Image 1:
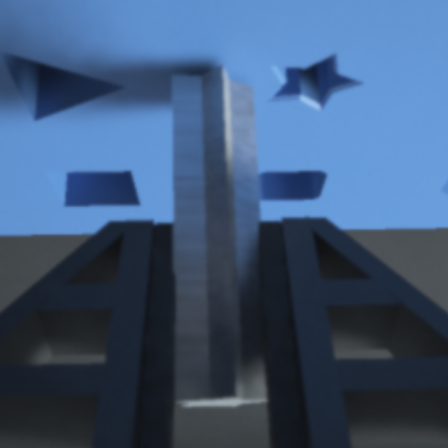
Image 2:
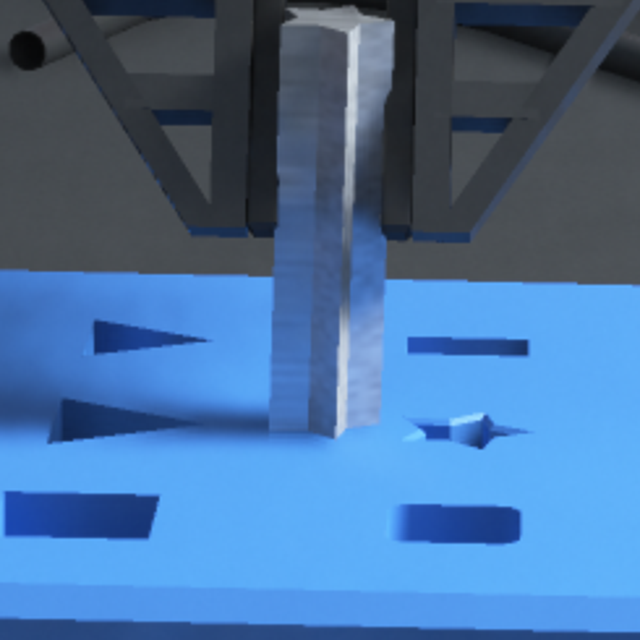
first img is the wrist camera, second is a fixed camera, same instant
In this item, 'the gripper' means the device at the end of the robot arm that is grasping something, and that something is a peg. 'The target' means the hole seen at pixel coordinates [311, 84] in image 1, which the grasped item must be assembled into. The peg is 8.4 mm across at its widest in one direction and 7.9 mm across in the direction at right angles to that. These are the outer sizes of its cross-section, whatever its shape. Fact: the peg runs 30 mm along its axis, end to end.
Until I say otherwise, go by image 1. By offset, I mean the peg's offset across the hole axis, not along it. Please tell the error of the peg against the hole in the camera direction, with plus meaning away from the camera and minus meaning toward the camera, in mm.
-1 mm
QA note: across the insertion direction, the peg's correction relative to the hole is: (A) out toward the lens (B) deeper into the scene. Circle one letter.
B
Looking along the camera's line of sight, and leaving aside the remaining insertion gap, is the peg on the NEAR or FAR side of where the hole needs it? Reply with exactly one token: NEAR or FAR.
NEAR
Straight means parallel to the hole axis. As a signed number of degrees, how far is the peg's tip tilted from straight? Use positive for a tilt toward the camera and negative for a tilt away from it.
+3°
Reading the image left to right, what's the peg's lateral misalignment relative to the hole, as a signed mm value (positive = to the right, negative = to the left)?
-10 mm
